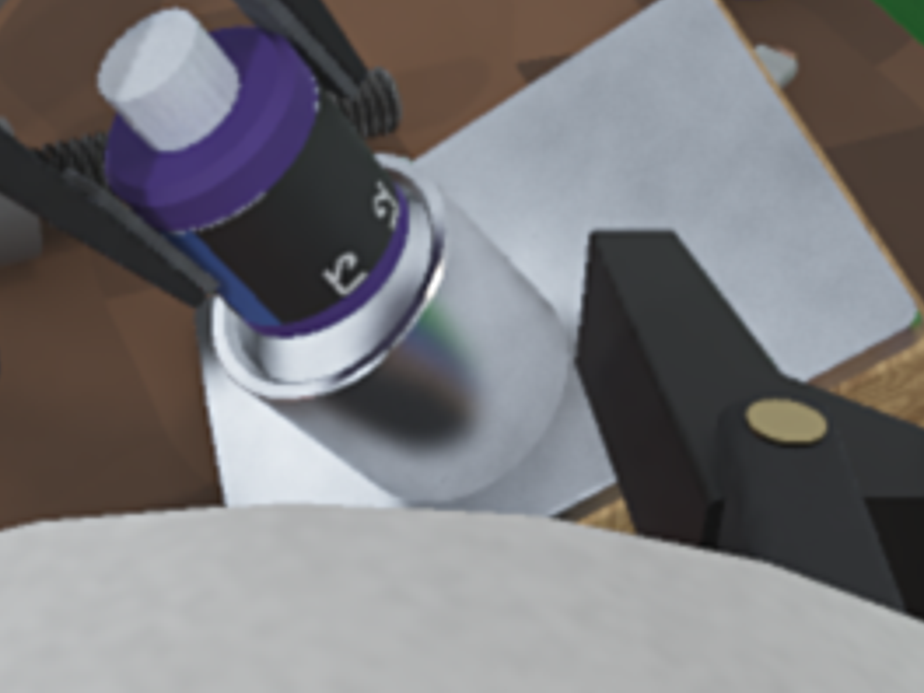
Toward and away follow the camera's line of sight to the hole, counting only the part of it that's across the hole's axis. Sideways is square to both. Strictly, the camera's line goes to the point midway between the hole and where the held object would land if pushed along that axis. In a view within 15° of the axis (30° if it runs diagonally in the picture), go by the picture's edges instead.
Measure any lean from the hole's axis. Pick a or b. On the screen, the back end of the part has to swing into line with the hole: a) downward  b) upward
a
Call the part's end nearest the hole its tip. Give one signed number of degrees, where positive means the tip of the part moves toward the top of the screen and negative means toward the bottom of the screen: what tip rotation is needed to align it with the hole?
5.4
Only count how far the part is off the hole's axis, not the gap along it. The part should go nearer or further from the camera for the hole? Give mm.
Further, 8 mm.
